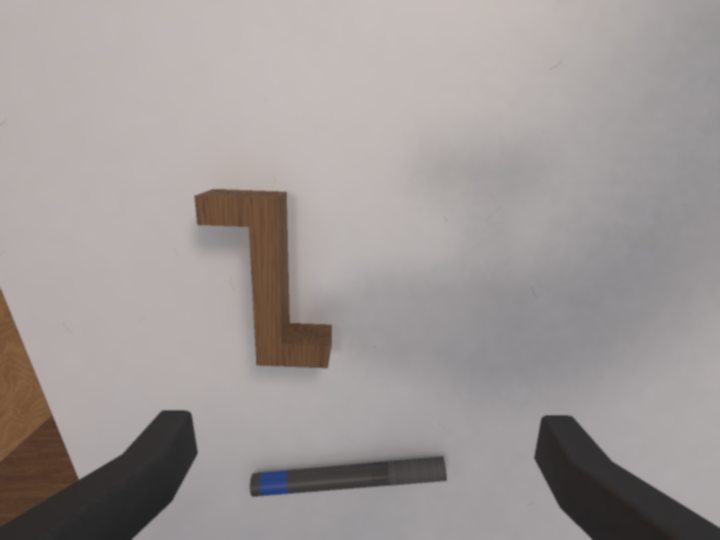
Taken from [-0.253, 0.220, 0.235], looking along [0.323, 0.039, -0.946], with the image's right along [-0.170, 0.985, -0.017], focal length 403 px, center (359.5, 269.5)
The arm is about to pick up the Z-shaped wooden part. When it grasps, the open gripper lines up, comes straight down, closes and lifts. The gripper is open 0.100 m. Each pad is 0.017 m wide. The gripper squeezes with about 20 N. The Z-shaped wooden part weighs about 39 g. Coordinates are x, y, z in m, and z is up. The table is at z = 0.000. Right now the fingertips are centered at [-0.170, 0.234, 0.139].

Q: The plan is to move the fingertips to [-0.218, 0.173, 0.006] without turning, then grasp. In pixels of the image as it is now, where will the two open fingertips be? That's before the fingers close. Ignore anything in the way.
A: [184, 181] and [361, 182]

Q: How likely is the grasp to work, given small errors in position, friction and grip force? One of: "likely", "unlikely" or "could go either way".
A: unlikely
